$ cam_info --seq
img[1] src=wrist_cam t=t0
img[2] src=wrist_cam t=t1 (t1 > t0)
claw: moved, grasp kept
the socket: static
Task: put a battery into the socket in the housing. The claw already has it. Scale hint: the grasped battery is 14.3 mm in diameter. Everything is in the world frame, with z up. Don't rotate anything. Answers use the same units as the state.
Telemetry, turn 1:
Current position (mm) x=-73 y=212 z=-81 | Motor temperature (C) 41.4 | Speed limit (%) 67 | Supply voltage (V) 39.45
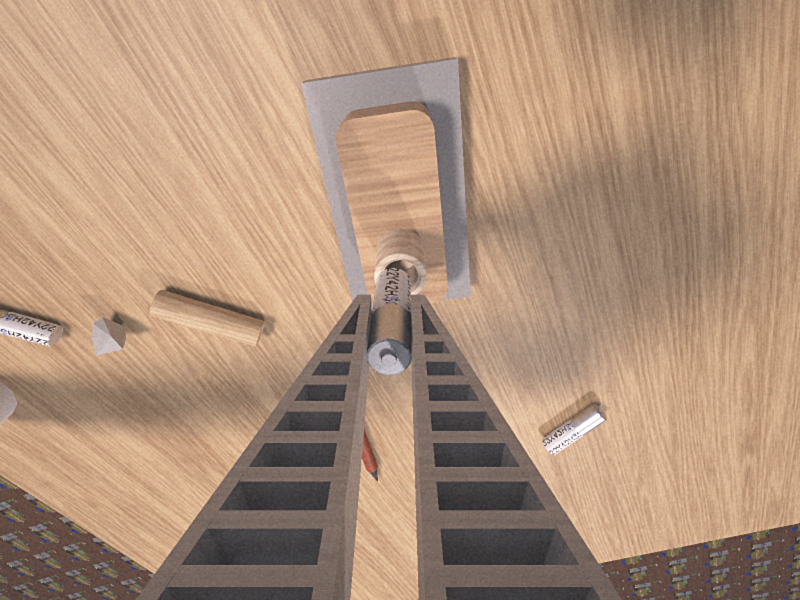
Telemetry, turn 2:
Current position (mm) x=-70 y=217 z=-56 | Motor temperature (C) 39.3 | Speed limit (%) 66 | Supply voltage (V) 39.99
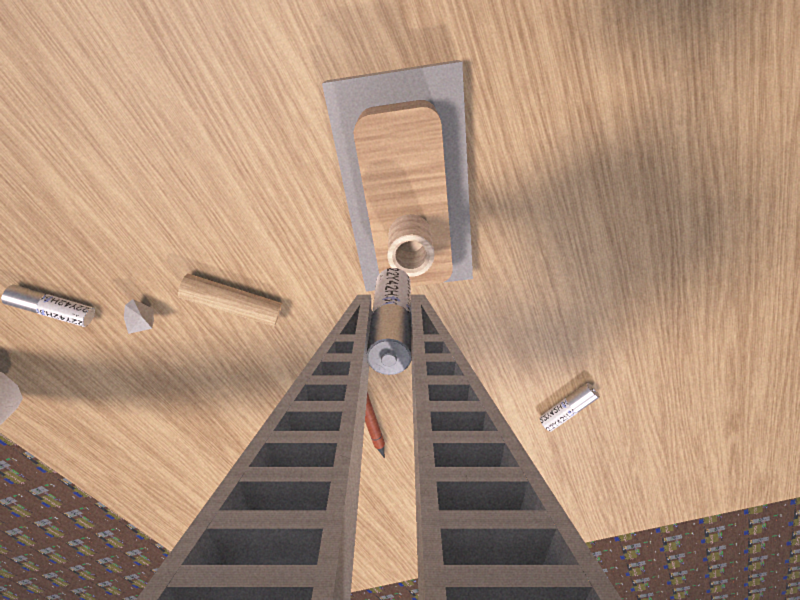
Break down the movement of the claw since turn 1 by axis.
x=3 y=5 z=25
